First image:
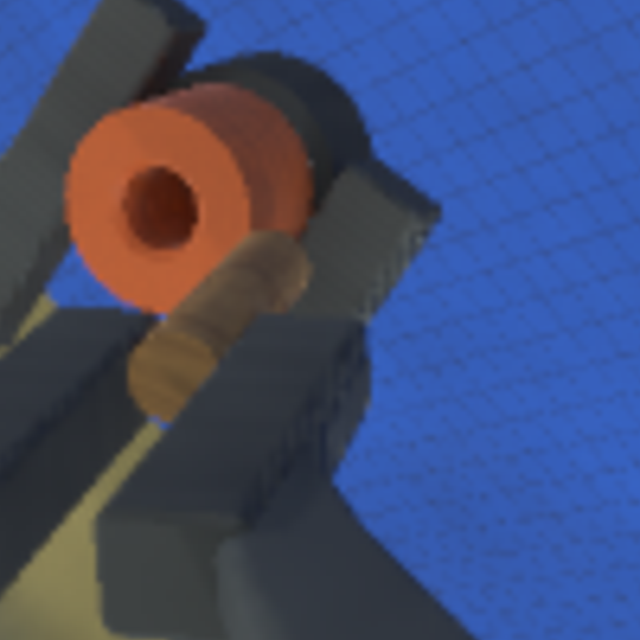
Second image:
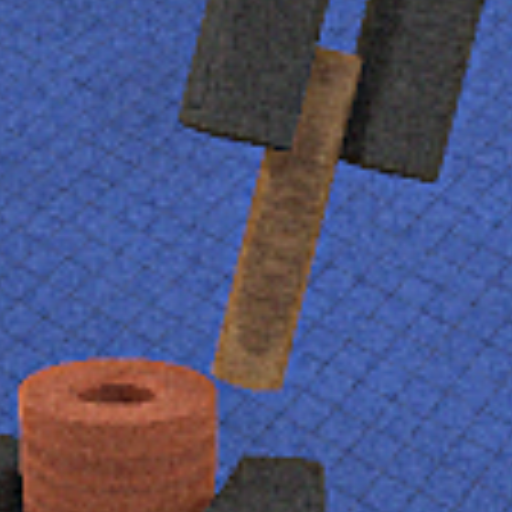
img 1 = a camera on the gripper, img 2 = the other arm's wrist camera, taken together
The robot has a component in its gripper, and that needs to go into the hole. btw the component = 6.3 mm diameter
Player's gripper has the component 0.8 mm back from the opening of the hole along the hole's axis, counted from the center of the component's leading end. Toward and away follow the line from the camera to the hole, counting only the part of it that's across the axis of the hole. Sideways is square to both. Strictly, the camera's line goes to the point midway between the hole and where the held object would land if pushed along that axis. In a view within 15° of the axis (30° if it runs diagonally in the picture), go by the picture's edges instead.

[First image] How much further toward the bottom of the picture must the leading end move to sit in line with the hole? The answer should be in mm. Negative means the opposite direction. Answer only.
-8.0
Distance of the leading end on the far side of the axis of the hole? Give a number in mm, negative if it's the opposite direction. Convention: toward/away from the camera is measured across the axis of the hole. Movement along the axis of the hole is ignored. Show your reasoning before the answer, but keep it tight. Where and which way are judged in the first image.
The first image: leading end at (270, 267), hole at (155, 210)
The second image: leading end at (246, 379), hole at (117, 388)
Let g be the gap along the axis, d the offset away from the first image's camera, and s the offset downward in the first image
s ≈ 8.0 mm
In the first image it looks -6.6 mm out along the axis: 0.52 g + 0.85 d - 0.04 s = -6.6
In the second image it looks 0.7 mm out along the axis: 0.95 g - 0.23 d - 0.23 s = 0.7
Solving: g = 0.8 mm, d = -7.9 mm
Final answer: -7.9
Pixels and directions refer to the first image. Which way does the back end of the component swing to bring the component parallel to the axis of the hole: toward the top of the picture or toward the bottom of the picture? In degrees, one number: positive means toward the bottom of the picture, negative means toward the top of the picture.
-6
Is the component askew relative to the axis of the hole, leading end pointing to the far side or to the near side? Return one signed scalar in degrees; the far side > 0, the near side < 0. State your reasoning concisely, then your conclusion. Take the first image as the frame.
Leading end at (270, 267)
20 mm back along its center line: (208, 338)
If it were straight, that would be at (148, 334)
The difference has a component of 48.0 px to the near side
At about 12.21 px/mm, that's 48.0 / 12.21 = 3.9 mm
Its back end leans asin(3.9 / 20) = 11° that way, so its leading end points to the far side
Final answer: +11
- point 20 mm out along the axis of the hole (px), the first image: (23, 266)
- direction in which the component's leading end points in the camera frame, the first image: [0.02, -0.14, 0.99]
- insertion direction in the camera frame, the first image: [0.24, -0.13, 0.96]
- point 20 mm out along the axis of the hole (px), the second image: (118, 157)
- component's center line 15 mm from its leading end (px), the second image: (287, 211)
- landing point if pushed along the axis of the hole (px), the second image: (246, 389)
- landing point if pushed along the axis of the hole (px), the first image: (275, 265)
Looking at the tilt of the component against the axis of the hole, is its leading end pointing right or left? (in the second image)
left
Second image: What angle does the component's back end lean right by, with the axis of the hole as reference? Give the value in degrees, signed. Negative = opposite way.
+12
